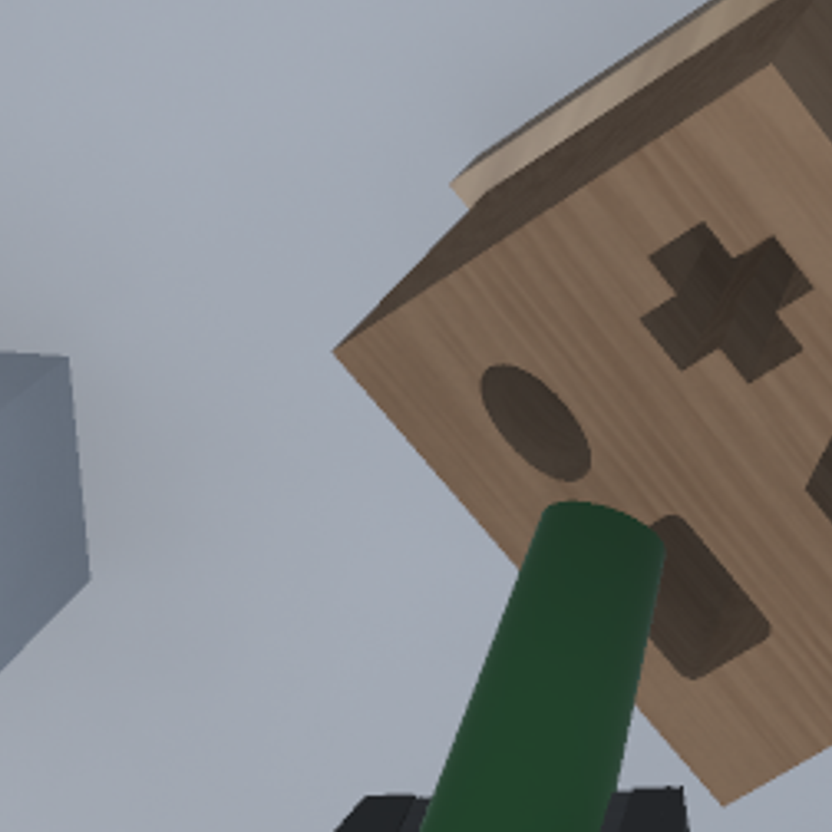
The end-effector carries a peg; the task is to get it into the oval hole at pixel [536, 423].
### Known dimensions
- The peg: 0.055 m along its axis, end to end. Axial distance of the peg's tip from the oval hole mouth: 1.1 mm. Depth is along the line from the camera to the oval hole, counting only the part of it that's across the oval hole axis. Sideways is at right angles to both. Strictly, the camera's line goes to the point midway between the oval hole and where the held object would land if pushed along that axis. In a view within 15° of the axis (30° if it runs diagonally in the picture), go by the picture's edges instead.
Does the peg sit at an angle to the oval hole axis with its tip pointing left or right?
left
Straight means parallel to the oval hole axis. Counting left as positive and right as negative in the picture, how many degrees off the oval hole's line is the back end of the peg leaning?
-5°
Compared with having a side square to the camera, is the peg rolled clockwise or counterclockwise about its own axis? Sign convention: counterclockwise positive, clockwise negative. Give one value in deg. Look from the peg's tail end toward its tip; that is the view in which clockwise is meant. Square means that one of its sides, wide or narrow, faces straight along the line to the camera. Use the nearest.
-9
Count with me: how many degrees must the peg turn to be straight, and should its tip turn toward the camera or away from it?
13 degrees, toward the camera.
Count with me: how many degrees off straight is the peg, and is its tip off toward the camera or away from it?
13 degrees, away from the camera.
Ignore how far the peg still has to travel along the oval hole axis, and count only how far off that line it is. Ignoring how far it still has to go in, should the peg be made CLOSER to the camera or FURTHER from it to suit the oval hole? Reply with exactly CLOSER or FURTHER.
CLOSER
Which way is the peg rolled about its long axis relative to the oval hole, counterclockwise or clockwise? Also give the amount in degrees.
counterclockwise, 29 deg
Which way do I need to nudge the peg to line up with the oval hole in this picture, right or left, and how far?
Left, 11.2 mm
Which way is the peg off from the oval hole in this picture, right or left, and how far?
Right, 11.2 mm
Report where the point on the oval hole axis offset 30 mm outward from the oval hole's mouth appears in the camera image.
(398, 633)
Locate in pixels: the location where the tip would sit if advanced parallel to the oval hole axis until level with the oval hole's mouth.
(608, 526)
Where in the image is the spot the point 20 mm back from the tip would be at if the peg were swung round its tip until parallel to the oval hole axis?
(530, 677)
